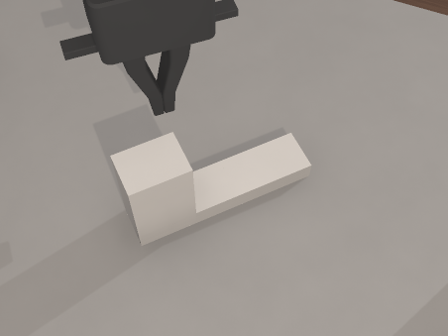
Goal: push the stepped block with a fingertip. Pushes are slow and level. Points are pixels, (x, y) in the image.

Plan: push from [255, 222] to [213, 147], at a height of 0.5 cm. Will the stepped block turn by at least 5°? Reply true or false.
true
